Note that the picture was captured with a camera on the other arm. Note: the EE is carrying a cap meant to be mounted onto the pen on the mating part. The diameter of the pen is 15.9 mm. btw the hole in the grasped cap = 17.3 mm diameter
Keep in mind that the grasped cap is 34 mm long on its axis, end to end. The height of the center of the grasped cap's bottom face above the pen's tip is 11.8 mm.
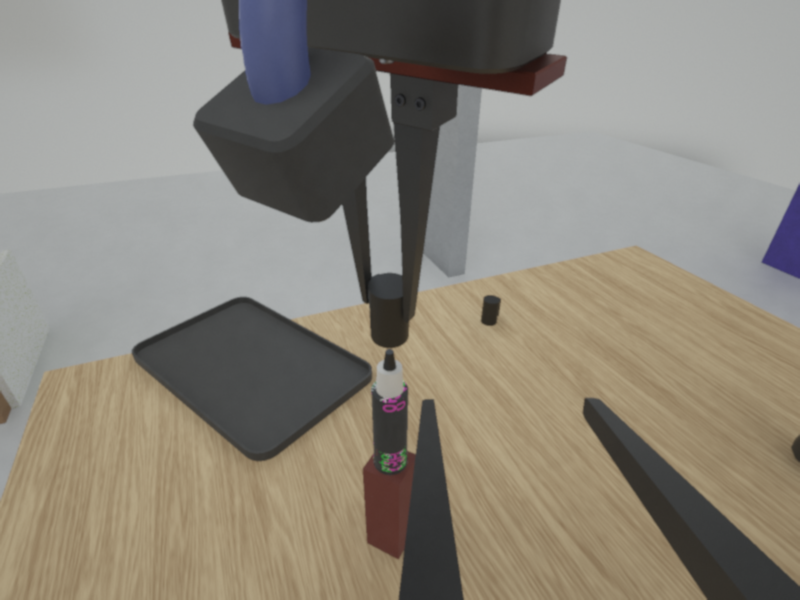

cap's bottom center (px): (389, 334)
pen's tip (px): (389, 351)
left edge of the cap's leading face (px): (370, 335)
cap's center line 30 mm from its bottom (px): (389, 292)
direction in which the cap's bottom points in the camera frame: [0.00, 0.74, 0.67]
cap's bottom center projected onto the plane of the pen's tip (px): (389, 351)
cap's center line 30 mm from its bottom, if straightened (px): (389, 287)

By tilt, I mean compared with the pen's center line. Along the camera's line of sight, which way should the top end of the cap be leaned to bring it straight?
Away from the camera

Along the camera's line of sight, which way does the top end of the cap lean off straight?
Toward the camera

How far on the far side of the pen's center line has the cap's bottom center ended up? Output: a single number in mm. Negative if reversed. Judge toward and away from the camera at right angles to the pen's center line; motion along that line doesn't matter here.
0
